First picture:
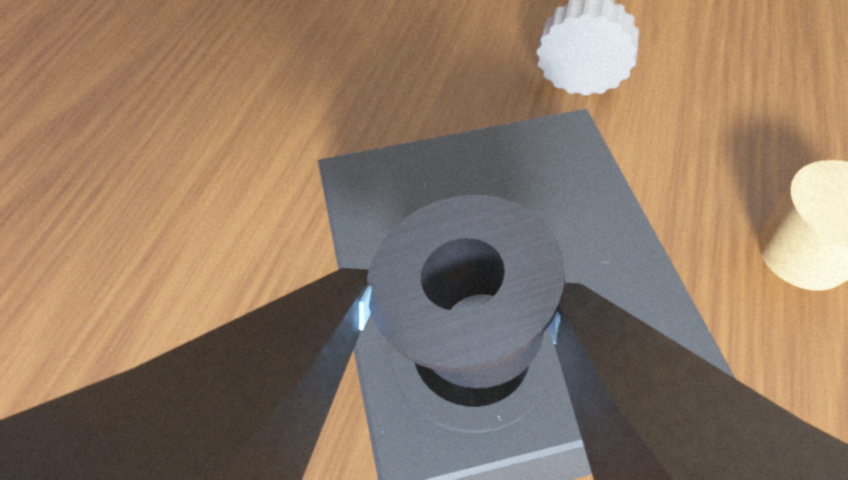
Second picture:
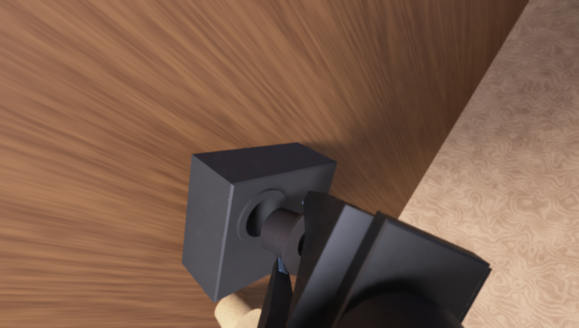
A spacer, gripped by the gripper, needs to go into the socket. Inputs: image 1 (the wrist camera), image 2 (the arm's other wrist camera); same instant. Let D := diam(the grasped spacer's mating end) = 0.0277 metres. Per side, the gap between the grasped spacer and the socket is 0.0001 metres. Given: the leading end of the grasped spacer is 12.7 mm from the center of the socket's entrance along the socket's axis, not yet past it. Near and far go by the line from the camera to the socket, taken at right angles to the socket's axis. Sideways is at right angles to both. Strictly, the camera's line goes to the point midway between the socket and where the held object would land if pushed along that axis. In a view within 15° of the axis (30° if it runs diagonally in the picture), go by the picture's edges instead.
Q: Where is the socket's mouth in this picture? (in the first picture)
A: (471, 348)
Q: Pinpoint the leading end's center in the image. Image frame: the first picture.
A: (479, 326)
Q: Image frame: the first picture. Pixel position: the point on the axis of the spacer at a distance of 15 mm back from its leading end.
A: (468, 293)
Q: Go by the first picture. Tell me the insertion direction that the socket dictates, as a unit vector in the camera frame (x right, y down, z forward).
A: [0.02, 0.54, 0.84]
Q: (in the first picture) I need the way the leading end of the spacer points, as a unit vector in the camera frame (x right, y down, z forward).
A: [0.23, 0.55, 0.80]
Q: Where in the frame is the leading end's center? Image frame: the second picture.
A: (276, 229)
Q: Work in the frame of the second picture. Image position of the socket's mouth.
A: (263, 217)
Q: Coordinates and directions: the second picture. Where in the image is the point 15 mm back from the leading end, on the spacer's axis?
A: (296, 238)
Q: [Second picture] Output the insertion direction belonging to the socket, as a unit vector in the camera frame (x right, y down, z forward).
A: [-0.69, -0.39, 0.61]
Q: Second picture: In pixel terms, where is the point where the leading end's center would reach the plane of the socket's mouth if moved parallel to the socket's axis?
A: (263, 219)
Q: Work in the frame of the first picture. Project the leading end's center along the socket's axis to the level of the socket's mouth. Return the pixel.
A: (476, 349)
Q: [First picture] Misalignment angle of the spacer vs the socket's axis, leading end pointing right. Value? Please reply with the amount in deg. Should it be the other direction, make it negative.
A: 12
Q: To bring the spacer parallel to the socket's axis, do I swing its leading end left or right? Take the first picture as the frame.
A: Left
